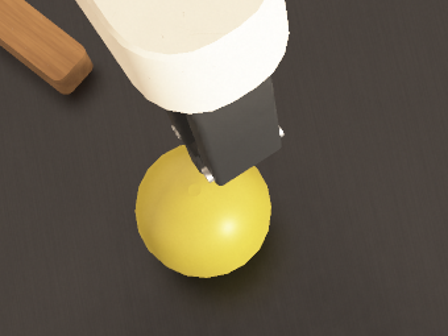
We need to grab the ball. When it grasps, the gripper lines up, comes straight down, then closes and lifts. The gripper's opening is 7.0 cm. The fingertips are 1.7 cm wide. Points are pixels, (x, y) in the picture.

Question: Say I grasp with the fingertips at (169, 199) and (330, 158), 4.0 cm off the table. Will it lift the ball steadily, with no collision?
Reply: No
